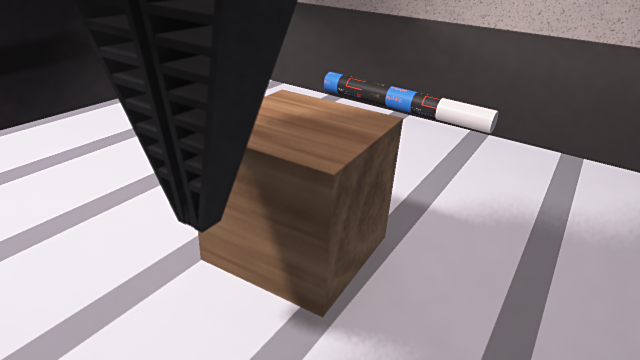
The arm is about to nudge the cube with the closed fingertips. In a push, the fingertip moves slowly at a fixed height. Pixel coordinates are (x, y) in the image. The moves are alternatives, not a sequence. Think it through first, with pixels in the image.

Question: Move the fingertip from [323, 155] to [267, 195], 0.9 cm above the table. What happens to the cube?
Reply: Center of mass: [299, 190]
Looking along the push, its line passes 2.7 cm right of the center of mass.
Pushing on the right turns it counterclockwise.
Answer: It slides, and turns counterclockwise by about 10° (seen from above).

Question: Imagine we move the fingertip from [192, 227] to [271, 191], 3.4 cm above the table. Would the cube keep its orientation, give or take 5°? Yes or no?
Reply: Center of mass: [299, 190]
The line of the push goes through the center of mass.
That leaves almost no lever to turn it.
Answer: Yes
